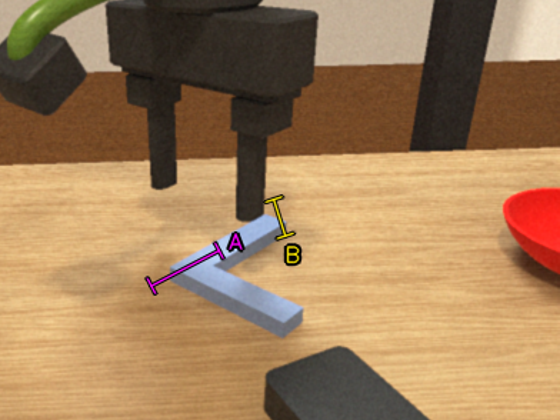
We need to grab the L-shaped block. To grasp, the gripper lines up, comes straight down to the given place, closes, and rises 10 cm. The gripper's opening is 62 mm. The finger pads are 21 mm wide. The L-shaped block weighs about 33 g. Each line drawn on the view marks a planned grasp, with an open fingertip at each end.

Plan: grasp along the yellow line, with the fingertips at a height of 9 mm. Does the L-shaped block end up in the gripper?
No.
